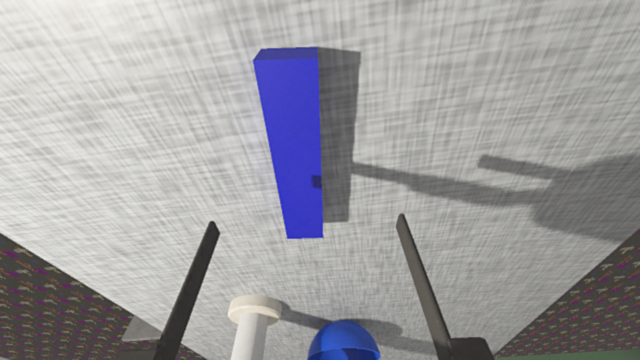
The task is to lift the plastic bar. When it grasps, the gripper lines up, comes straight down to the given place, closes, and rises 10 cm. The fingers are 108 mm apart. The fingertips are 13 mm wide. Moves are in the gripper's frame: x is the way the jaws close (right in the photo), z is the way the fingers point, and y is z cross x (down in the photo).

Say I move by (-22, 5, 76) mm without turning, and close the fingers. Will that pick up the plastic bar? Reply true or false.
true
